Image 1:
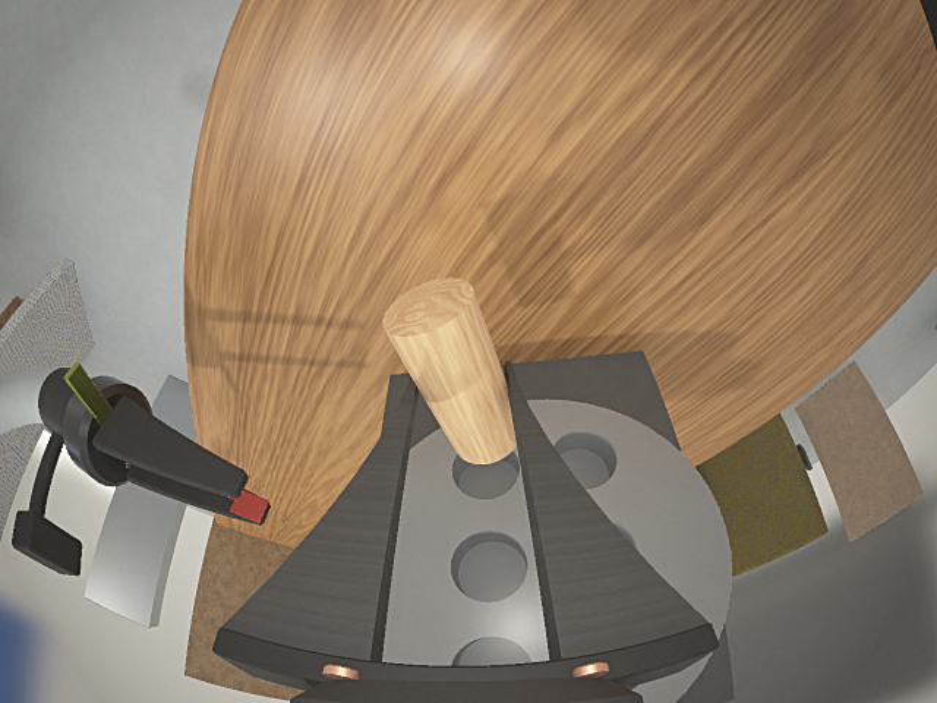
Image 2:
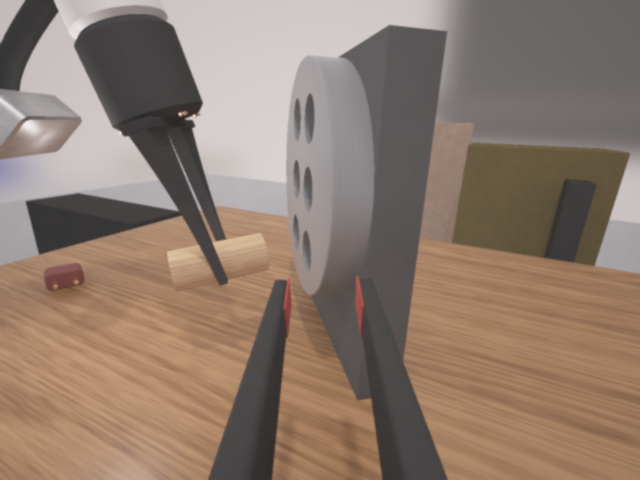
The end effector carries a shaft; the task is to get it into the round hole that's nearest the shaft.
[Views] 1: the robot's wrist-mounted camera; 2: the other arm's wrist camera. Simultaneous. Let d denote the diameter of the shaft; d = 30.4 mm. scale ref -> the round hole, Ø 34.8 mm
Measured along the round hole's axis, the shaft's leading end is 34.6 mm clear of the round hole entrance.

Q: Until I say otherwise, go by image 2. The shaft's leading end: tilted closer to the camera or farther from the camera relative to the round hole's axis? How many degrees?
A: farther, 8 deg

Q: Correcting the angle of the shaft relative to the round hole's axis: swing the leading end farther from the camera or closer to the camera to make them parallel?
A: closer

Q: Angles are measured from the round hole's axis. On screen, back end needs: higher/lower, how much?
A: Higher, 9°

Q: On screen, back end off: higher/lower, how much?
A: Lower, 9°

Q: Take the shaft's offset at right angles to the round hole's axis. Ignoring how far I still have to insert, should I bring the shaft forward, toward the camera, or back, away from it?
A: I should bring it forward.
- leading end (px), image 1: [487, 434]
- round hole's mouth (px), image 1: [485, 468]
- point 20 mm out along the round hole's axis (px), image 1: [481, 449]
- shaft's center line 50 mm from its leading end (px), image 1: [447, 348]
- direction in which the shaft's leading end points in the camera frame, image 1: [0.31, 0.73, 0.61]
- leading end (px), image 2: [263, 251]
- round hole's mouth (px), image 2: [306, 251]
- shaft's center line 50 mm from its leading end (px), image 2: [198, 266]
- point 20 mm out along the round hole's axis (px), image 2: [282, 252]
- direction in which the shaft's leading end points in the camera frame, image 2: [0.91, -0.20, 0.36]
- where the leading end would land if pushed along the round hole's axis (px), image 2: [305, 249]
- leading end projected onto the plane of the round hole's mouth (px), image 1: [493, 468]

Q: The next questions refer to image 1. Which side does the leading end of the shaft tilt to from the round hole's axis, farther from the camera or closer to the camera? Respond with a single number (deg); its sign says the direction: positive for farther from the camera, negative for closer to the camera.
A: -7

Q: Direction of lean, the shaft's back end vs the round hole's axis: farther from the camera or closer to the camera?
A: farther

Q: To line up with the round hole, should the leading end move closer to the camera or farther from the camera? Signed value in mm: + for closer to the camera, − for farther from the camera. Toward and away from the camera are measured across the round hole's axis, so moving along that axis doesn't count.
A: -0.9

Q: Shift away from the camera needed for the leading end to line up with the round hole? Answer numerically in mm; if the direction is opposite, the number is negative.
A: +0.9
